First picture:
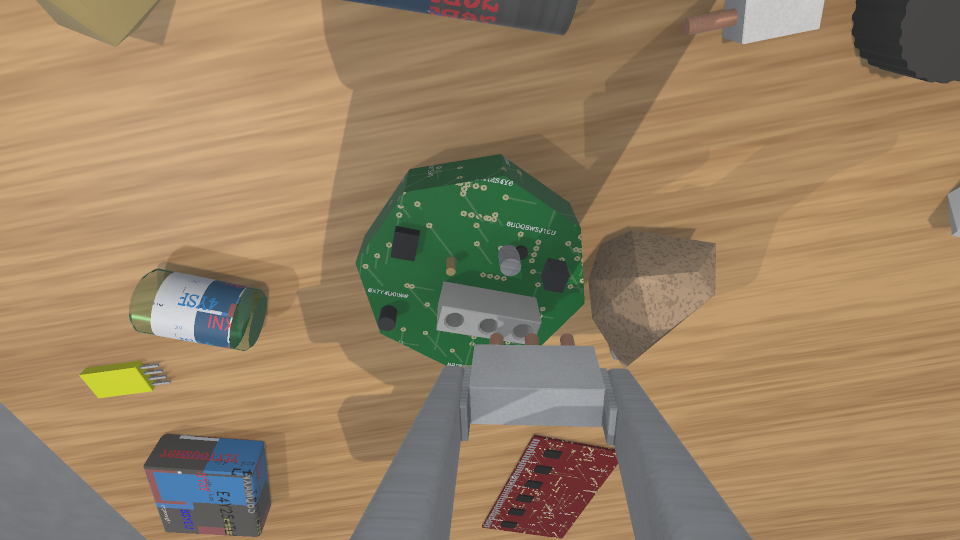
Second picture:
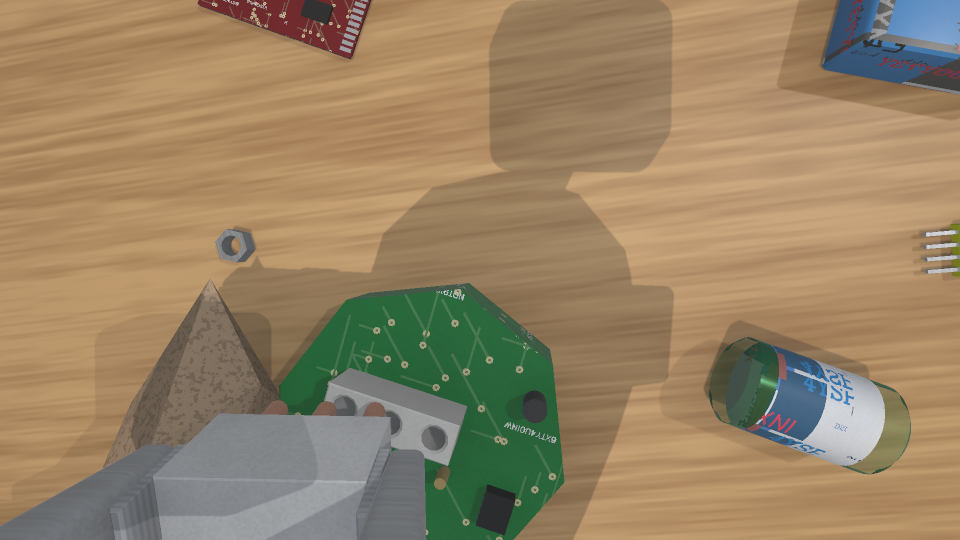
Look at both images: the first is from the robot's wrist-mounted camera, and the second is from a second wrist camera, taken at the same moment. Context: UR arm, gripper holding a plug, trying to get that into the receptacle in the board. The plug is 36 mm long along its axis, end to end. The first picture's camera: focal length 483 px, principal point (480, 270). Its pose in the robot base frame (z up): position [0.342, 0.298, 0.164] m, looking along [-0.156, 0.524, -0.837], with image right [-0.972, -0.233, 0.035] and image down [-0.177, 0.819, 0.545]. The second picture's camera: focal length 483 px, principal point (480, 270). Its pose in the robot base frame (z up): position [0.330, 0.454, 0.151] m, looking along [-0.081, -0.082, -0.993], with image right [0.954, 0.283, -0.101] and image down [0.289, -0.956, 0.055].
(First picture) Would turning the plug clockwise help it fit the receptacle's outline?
Yes.

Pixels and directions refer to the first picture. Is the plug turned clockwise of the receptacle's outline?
No.

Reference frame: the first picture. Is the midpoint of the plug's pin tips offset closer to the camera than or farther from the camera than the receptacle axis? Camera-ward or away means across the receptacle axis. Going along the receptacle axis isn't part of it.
farther

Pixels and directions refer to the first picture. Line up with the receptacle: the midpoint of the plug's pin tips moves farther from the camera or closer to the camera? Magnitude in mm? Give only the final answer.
5 mm closer

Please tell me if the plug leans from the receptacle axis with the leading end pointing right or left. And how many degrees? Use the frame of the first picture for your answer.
4° right

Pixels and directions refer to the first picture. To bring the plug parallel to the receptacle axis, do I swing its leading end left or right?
left

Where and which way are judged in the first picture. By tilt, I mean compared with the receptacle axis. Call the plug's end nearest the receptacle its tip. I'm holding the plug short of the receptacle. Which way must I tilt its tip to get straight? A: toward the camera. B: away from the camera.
A

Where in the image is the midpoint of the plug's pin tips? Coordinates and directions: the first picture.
(531, 338)

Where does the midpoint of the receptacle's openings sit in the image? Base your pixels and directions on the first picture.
(489, 327)

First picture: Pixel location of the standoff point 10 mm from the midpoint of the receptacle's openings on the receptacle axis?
(490, 346)

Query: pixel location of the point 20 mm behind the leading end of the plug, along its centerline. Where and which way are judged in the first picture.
(533, 373)

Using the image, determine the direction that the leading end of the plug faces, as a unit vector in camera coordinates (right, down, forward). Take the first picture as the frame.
[0.06, -0.40, 0.91]

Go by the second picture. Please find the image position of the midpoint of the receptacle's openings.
(387, 424)

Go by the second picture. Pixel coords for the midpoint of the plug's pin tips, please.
(327, 409)

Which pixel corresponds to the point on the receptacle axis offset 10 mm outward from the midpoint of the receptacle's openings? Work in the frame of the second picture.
(374, 440)

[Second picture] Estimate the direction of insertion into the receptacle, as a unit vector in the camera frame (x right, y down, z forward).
[0.10, -0.06, 0.99]

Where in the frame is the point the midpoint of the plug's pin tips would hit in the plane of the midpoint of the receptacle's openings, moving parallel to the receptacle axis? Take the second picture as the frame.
(331, 406)

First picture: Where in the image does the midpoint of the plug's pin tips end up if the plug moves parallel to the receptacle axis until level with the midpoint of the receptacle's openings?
(530, 333)
